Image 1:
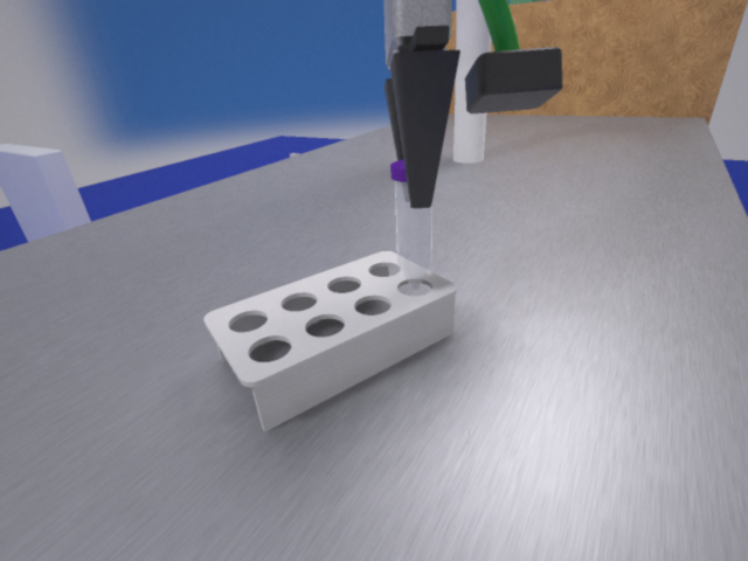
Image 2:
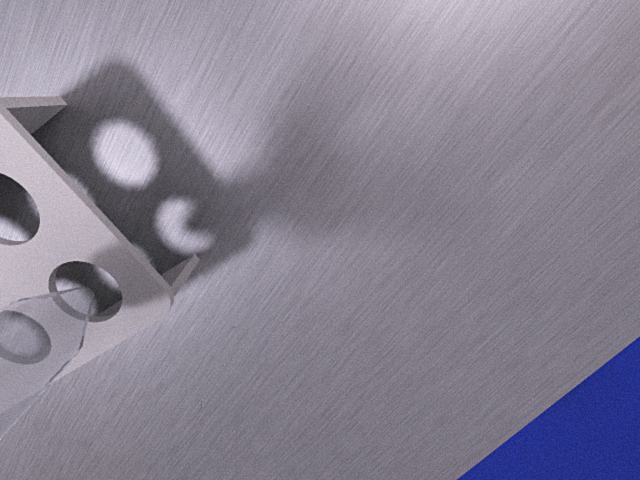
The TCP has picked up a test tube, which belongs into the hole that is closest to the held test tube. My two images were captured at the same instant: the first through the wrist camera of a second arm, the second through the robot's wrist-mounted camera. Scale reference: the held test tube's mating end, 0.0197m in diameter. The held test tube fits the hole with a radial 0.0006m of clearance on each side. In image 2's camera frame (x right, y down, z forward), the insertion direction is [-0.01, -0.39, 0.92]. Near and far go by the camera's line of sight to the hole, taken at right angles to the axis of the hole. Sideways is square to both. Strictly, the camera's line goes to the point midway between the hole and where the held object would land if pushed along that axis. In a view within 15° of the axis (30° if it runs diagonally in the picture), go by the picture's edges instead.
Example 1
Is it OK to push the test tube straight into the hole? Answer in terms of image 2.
Yes. It's lined up and straight, so guide it straight in.
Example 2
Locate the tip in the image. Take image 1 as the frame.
(414, 287)
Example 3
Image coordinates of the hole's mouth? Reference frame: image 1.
(414, 287)
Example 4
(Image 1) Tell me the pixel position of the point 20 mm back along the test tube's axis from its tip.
(414, 256)
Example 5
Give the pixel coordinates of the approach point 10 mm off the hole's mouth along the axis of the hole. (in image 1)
(414, 272)
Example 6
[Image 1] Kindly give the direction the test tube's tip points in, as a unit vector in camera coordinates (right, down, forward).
[0.06, 0.88, 0.48]
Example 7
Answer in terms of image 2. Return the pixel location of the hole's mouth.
(85, 292)
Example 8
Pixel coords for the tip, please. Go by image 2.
(85, 293)
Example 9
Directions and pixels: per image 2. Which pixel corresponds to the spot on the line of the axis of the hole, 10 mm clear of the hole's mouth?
(63, 312)
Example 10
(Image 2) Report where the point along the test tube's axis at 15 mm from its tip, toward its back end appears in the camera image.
(49, 325)
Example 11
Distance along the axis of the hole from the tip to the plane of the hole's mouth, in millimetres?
0.2 mm
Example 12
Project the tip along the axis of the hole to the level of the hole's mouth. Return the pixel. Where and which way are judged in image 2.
(85, 293)
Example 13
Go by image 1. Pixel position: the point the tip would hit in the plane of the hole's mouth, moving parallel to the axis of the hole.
(414, 287)
